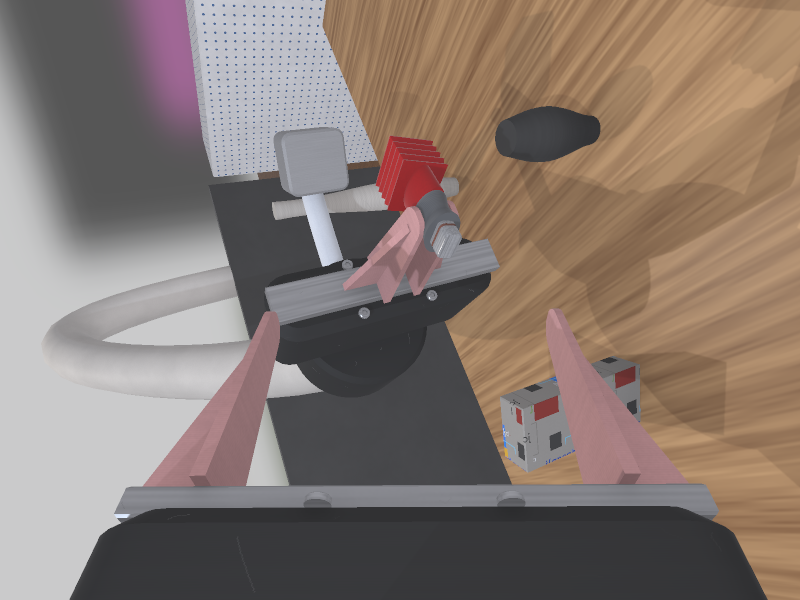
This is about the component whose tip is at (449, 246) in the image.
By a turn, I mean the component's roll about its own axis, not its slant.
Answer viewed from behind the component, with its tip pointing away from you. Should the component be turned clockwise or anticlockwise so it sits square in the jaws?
Clockwise
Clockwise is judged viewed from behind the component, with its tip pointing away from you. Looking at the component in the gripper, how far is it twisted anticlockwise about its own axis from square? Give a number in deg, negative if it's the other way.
9
